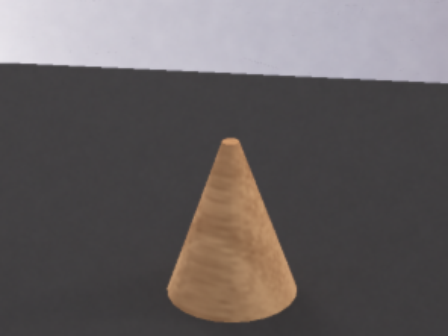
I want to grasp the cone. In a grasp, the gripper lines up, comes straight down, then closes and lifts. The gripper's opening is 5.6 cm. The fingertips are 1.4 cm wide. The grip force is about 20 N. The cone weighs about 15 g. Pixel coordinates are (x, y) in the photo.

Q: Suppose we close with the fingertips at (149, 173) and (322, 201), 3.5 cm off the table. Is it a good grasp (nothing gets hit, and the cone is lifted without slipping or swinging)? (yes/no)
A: yes
